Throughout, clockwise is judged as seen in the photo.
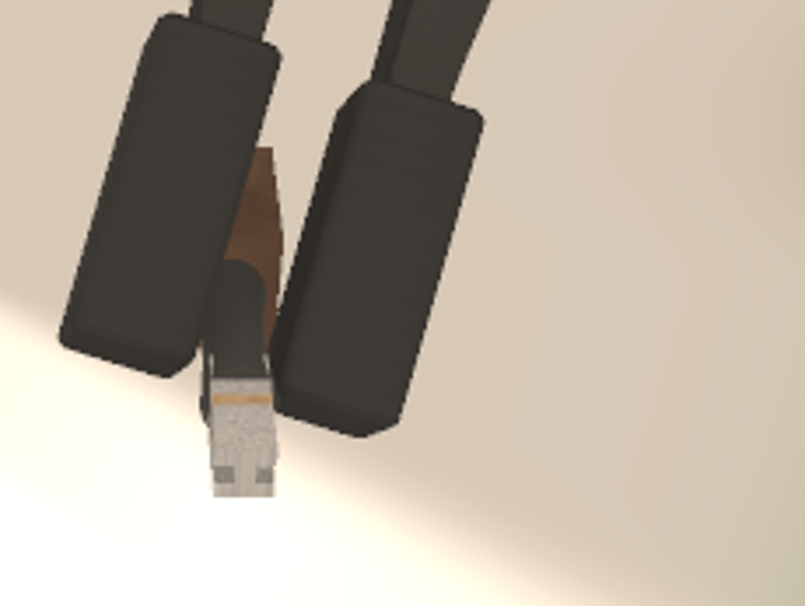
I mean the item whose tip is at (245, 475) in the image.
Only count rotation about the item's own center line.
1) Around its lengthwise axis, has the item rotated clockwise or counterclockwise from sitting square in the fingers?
counterclockwise
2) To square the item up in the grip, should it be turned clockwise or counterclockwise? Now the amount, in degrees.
15° clockwise
